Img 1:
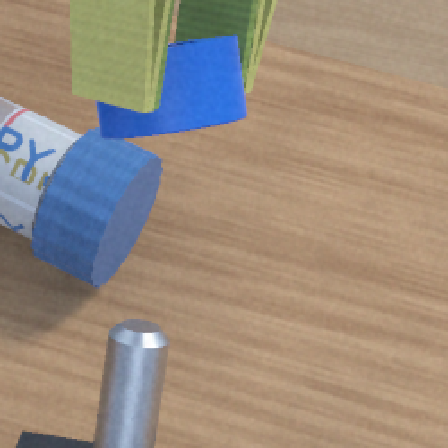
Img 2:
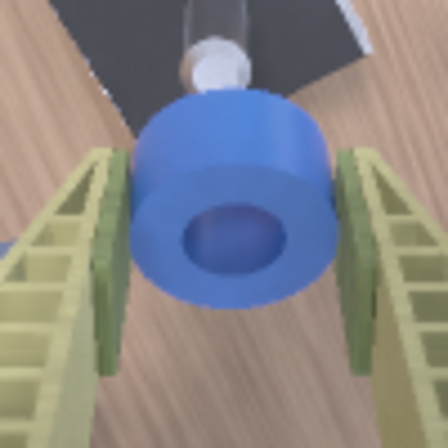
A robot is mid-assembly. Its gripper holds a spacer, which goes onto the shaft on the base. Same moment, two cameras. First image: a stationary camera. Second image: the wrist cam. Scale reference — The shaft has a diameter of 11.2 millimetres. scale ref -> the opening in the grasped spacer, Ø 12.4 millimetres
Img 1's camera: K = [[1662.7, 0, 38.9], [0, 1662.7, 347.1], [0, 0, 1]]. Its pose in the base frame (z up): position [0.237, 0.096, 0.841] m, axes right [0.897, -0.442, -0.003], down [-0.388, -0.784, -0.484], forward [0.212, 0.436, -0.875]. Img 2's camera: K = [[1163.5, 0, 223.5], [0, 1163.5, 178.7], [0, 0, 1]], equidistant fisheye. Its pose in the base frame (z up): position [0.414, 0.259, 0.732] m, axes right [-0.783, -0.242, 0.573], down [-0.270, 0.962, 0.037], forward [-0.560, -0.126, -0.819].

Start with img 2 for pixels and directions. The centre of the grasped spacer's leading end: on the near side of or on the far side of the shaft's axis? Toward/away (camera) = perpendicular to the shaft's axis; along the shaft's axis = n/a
near side
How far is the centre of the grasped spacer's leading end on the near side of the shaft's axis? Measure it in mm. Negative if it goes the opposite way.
+2.2
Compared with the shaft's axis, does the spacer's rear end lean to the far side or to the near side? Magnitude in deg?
17.5° to the far side
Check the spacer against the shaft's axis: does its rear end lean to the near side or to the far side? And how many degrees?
17.5° to the far side
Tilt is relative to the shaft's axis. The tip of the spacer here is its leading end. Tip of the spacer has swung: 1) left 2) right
1
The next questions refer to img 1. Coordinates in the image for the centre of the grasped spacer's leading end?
(173, 127)
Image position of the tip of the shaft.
(140, 325)
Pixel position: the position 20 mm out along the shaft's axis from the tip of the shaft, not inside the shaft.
(156, 219)
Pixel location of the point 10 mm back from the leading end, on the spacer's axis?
(165, 68)
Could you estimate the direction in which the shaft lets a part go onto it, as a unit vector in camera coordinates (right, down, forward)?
[-0.11, 0.93, 0.35]
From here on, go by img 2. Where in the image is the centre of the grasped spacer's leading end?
(230, 163)
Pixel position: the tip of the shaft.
(215, 76)
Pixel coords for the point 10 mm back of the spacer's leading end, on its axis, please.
(233, 219)
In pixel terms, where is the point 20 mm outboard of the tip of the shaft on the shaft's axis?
(214, 126)
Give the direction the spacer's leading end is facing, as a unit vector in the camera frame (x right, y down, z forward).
[-0.03, -0.68, 0.73]
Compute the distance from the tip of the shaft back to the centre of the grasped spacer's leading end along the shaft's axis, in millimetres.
37.2
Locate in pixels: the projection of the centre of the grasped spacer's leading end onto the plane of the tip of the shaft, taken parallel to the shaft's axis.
(229, 63)
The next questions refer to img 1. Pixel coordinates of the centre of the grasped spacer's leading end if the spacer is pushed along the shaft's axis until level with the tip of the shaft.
(144, 332)
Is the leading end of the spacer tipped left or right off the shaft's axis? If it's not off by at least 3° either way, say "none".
right
